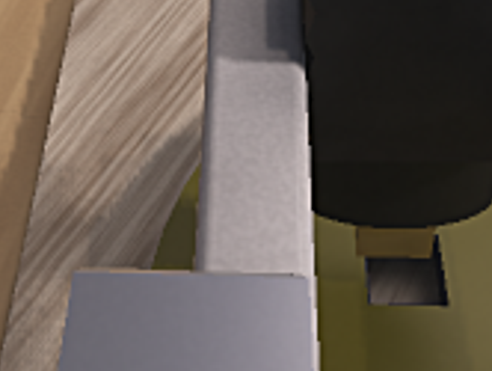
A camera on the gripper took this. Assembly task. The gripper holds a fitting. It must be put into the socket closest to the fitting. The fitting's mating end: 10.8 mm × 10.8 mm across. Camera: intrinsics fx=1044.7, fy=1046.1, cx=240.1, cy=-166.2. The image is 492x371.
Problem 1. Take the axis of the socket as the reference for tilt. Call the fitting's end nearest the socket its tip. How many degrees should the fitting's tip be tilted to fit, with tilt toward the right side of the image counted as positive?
-2°
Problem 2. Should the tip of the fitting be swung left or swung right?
It should be swung left.
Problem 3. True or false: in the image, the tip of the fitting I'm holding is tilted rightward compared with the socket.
True
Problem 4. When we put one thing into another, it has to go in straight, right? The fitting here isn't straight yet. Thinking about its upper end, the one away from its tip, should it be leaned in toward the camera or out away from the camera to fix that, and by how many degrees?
Out away from the camera, 2 degrees.
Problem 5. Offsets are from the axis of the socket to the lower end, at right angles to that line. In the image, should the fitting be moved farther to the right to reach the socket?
Yes
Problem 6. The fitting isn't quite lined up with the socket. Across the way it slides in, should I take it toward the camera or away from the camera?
away
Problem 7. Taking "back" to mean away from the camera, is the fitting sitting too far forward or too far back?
too far forward
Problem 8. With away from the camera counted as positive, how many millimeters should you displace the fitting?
1 mm
